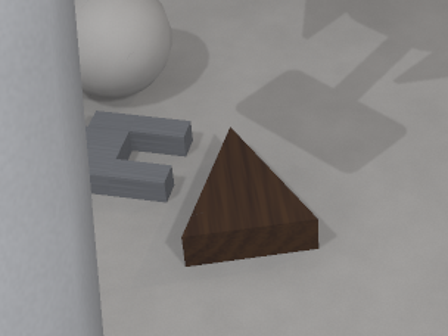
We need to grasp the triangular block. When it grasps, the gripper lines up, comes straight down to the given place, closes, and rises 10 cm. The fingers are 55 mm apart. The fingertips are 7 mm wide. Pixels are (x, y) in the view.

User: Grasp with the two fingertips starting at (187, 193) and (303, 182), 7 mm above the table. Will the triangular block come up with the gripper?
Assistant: Yes.
